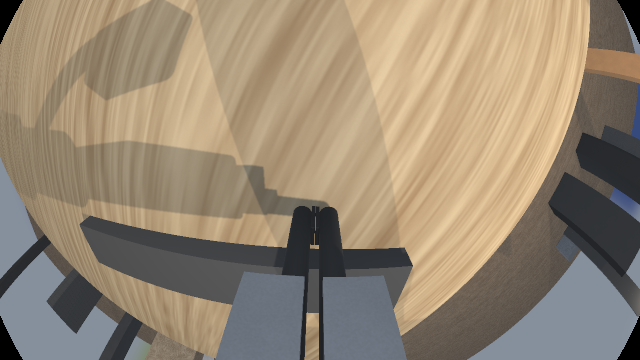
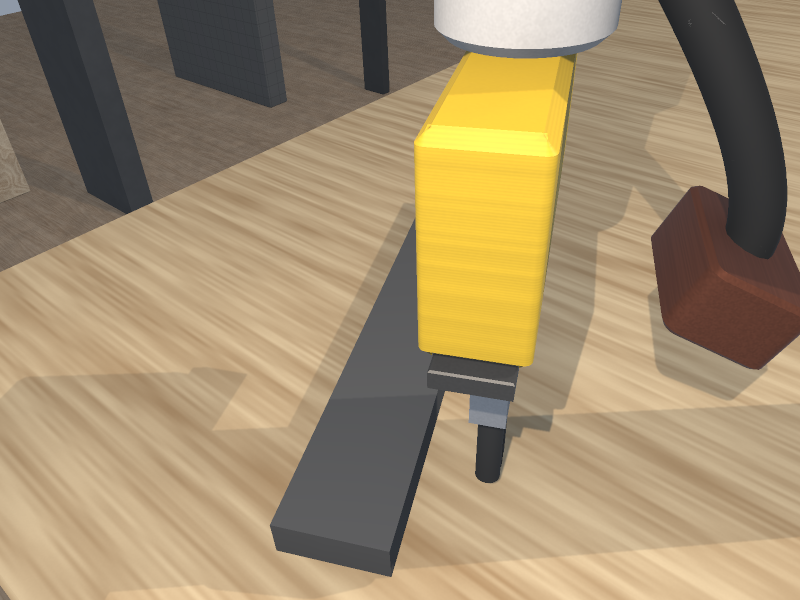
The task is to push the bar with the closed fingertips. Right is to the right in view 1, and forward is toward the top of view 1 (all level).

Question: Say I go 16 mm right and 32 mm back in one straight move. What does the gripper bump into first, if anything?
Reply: The bar
